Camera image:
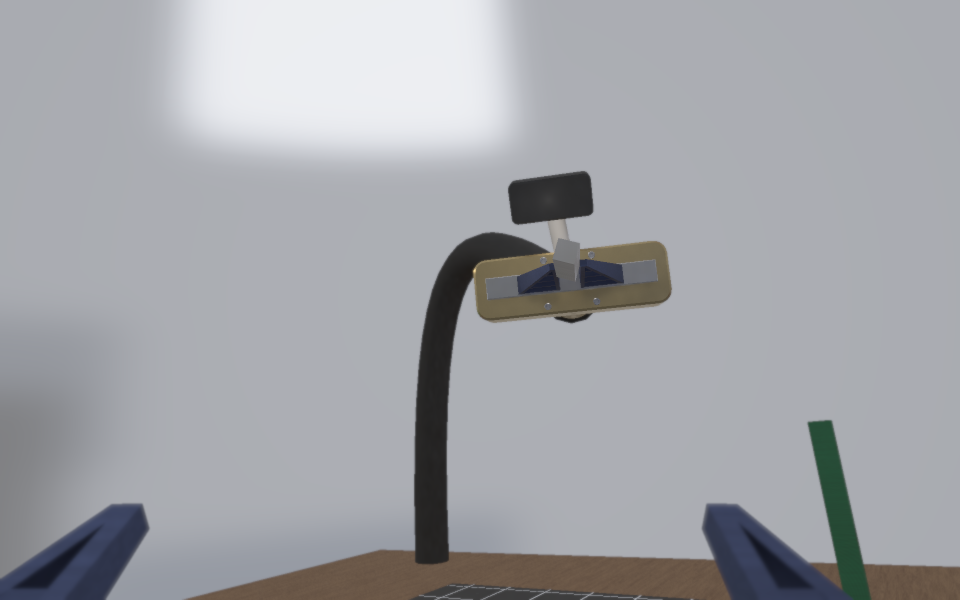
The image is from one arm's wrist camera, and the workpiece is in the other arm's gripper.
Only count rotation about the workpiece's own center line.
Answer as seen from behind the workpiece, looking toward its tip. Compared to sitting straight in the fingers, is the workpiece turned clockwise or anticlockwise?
Anticlockwise
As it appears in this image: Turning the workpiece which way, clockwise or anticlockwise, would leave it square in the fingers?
Anticlockwise
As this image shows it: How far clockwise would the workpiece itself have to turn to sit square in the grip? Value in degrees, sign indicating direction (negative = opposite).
-21
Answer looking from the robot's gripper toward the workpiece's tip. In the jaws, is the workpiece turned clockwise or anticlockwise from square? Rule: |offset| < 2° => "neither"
Anticlockwise
